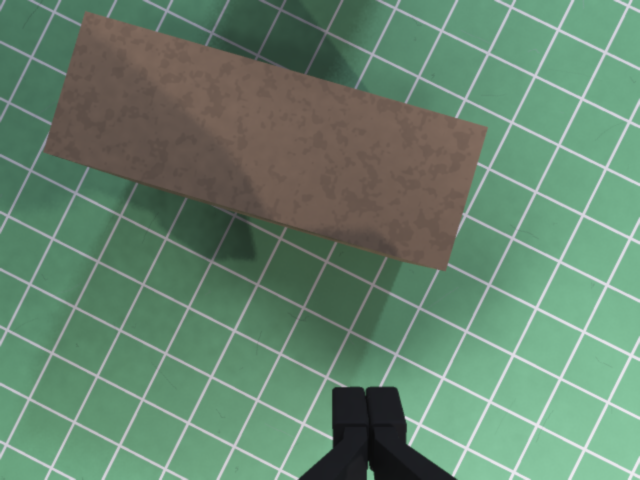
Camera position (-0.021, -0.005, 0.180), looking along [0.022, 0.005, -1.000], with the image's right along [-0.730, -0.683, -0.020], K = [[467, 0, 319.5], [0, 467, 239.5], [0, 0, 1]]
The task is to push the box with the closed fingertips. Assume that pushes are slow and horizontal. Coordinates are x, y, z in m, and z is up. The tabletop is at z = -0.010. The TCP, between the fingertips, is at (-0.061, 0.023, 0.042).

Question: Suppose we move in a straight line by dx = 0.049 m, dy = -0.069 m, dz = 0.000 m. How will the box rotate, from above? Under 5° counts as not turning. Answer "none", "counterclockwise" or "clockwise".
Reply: counterclockwise

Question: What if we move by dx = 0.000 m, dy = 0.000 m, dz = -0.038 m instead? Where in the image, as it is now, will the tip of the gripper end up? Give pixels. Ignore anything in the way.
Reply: (356, 373)

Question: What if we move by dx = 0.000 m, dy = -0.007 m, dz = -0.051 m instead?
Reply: (367, 352)

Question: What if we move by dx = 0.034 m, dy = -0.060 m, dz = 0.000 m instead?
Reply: (418, 182)

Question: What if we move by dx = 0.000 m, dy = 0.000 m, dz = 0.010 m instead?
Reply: (367, 422)
